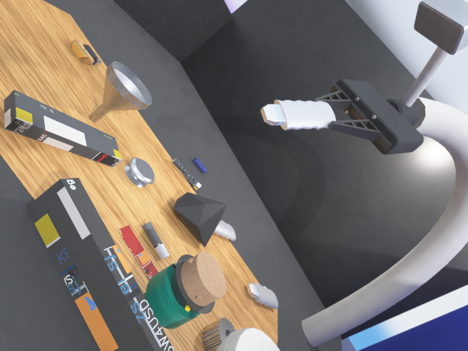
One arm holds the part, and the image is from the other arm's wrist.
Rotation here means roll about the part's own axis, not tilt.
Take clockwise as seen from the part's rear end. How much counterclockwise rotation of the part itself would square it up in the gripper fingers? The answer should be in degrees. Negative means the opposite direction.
-16
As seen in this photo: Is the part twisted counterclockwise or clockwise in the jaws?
Clockwise
